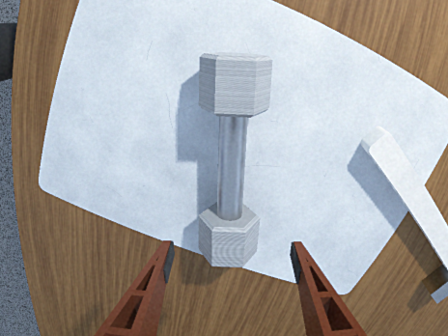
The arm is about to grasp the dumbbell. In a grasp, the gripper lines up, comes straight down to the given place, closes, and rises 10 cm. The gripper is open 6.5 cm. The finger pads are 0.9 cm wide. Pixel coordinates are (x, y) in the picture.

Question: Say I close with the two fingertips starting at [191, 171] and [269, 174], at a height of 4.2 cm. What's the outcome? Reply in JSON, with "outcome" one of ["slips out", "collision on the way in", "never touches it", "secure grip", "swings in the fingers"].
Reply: {"outcome": "never touches it"}
